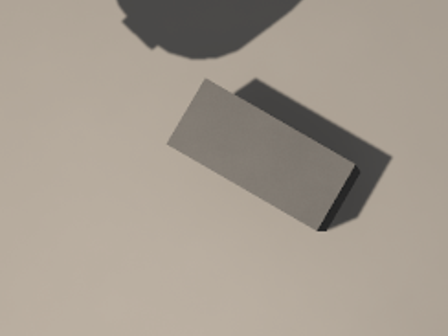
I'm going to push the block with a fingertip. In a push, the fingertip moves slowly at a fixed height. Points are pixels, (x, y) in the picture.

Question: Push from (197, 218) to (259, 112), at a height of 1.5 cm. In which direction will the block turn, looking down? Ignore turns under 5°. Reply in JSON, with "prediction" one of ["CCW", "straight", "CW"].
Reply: {"prediction": "CW"}
